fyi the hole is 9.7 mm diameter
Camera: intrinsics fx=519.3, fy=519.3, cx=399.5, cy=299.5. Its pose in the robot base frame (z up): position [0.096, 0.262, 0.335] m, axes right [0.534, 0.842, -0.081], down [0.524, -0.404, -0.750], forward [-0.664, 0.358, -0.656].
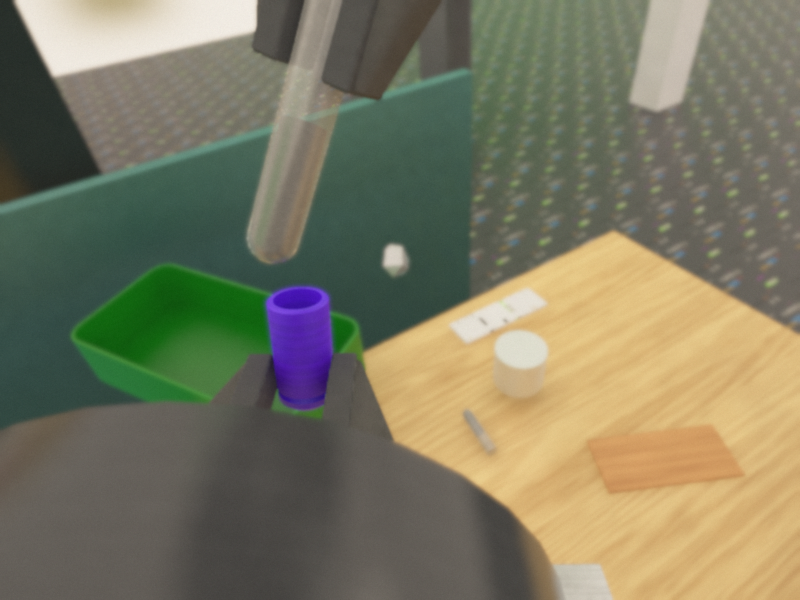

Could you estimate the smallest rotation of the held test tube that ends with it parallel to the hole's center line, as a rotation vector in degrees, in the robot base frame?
[17, -10, 5]
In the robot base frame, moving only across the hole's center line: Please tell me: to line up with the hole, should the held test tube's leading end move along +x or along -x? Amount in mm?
-x, 6 mm
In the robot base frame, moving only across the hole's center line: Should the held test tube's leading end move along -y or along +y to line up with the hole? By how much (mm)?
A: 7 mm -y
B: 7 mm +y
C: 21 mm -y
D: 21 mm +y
B
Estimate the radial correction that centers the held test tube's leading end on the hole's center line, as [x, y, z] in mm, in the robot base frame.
[-6.0, 6.7, -2.6]
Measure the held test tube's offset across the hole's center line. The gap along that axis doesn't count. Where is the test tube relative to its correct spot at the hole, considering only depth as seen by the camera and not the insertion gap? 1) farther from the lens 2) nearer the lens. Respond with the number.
2
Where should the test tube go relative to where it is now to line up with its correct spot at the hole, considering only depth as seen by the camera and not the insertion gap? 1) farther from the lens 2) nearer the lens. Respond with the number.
1
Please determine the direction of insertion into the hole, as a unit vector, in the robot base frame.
[0.19, -0.21, -0.96]
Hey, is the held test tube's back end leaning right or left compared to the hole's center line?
right
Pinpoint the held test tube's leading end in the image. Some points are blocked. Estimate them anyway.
[267, 260]
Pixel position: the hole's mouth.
[297, 298]
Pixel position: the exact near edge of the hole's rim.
[299, 309]
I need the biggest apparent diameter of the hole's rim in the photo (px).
49 px
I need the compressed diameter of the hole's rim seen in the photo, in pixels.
20 px
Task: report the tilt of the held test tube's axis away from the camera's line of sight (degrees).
66°
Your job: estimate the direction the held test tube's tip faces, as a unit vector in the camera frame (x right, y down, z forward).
[-0.34, 0.85, 0.40]
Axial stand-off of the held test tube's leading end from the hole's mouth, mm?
12 mm
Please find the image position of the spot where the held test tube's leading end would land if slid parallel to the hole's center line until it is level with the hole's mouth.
[274, 319]
